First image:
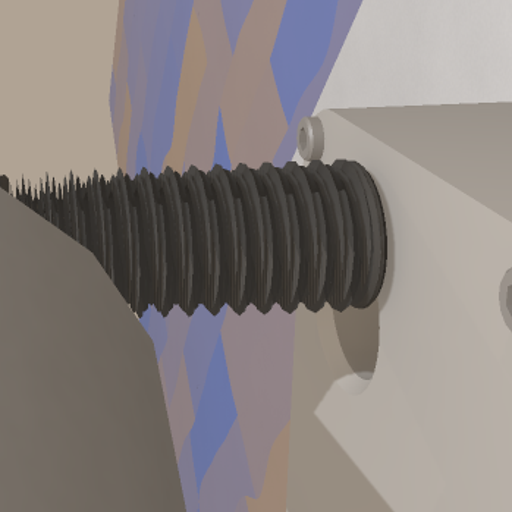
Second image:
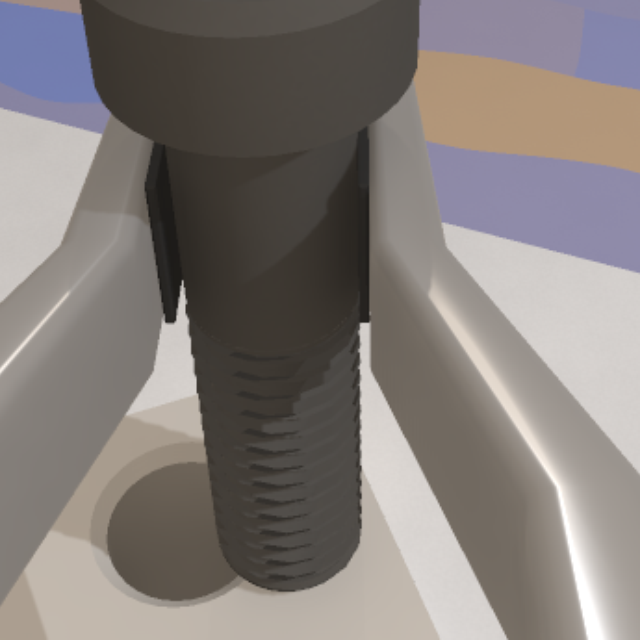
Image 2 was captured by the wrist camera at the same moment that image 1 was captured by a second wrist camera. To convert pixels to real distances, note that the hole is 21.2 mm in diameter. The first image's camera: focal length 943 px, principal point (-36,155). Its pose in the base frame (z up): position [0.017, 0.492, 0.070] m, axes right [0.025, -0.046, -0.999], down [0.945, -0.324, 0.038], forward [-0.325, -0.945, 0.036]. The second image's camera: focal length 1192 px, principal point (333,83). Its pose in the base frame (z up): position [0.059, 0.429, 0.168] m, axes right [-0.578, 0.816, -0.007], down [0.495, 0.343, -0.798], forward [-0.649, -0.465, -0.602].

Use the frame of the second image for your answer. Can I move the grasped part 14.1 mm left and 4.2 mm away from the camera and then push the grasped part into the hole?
Yes. It's already straight, so go ahead.
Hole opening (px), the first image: (343,303)
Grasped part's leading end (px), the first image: (359,233)
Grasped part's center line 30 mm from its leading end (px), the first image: (127,242)
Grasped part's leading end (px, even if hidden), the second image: (289,527)
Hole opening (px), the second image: (183,519)
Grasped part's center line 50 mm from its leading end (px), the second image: (270,262)
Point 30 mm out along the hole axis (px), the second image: (162,376)
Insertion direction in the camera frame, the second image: [0.01, 0.80, 0.60]
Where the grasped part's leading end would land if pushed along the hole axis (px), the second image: (289,532)
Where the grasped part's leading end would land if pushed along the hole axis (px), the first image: (368,233)
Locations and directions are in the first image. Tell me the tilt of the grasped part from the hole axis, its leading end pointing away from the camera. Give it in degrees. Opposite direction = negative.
-1
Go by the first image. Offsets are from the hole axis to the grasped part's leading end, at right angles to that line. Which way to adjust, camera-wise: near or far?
Far.
